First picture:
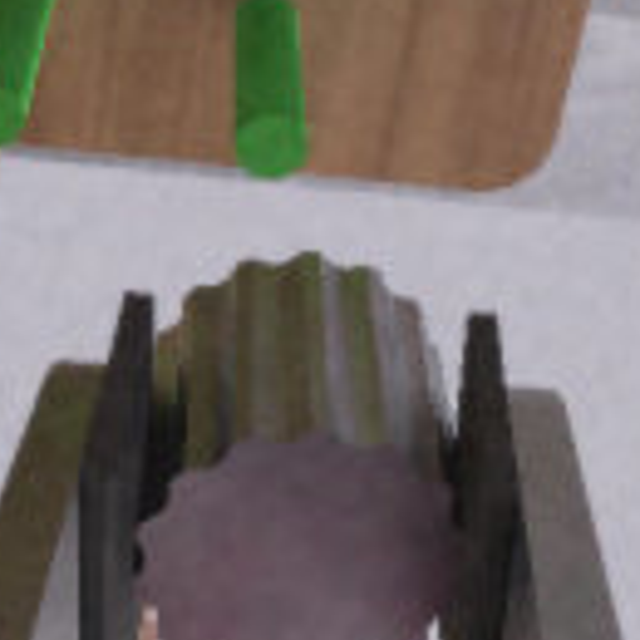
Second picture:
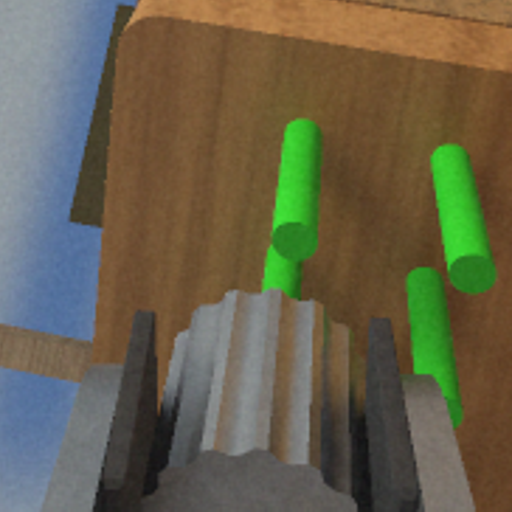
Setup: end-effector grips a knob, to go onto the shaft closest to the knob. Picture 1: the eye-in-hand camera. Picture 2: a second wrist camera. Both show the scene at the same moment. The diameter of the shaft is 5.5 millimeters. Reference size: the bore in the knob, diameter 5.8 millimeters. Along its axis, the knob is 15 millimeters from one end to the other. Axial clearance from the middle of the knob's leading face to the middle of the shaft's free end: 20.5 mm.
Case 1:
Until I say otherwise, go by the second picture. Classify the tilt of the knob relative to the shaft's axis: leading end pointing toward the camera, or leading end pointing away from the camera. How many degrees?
away, 0.3°
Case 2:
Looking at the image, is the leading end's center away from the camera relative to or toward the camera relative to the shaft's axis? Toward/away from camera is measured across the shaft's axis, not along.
toward
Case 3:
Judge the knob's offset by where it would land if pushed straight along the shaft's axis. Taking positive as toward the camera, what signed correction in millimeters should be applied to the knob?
-3.4 mm
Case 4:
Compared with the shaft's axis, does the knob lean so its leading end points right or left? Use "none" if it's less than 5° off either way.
none
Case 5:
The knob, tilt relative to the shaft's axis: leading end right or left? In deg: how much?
left, 0.6°
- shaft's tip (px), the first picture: (271, 147)
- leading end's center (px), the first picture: (295, 373)
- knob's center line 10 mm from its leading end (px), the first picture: (300, 495)
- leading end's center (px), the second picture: (269, 368)
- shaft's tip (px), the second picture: (294, 241)
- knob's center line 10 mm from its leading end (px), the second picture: (258, 476)
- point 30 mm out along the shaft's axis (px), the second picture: (271, 504)
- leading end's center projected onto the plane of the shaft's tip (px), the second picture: (285, 215)
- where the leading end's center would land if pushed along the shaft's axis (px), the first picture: (284, 187)
